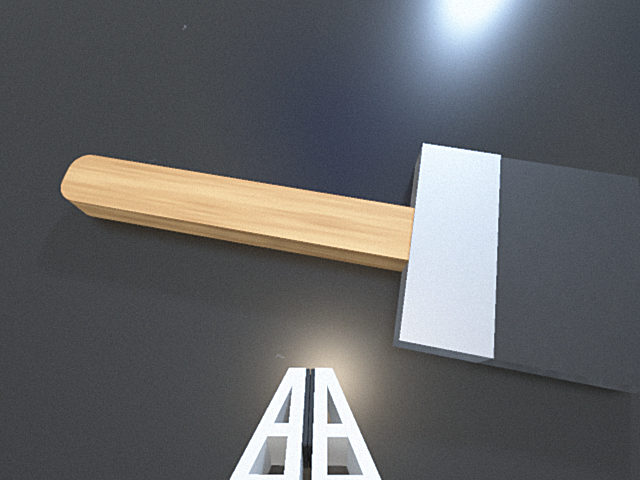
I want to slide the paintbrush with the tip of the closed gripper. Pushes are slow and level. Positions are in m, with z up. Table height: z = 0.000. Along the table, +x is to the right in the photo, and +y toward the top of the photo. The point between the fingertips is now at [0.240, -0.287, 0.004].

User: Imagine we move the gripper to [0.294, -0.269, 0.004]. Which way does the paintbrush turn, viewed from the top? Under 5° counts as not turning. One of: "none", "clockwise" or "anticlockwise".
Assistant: anticlockwise
